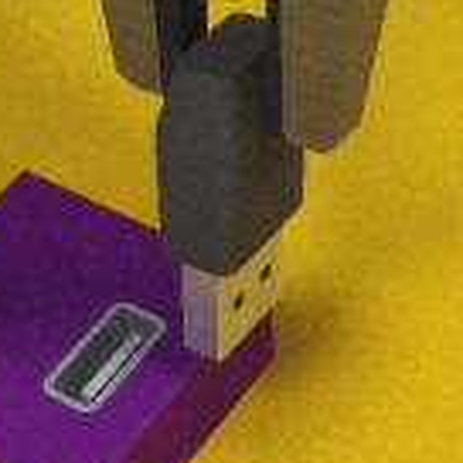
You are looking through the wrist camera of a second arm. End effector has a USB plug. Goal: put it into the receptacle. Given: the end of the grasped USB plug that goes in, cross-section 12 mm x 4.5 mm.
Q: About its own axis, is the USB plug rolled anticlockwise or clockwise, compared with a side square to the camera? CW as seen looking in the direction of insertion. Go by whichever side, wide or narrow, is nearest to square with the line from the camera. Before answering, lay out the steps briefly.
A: Across its tip, its midline runs from [214, 315] to [251, 330]
Square to the camera, that would run from [211, 322] to [254, 322]
So it's rolled about 32° clockwise
Final answer: clockwise
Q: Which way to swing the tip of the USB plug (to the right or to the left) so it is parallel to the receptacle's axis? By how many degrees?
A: 4 degrees right
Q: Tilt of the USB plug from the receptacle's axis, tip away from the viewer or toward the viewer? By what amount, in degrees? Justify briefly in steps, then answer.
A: Tip at [233, 322]
30 mm back along its center line: [232, 58]
If it were straight, that would be at [212, 87]
The difference has a component of 28.6 px away from the viewer
At about 7.78 px/mm, that's 28.6 / 7.78 = 3.7 mm
Its tail end leans asin(3.7 / 30) = 7° that way, so its tip points toward the viewer
Final answer: 7 degrees toward
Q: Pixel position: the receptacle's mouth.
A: [105, 355]
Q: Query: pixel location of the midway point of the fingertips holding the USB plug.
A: [235, 109]
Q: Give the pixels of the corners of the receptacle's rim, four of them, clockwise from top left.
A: [120, 306], [160, 325], [89, 407], [49, 386]
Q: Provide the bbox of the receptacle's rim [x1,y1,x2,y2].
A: [49, 306, 160, 407]
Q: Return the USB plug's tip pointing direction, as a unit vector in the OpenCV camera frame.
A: [0.01, 0.63, 0.78]
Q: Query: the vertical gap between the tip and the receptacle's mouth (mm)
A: 2.6
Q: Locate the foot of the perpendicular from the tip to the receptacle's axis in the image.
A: [101, 339]
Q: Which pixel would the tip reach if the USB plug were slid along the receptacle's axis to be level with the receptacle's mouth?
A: [234, 339]
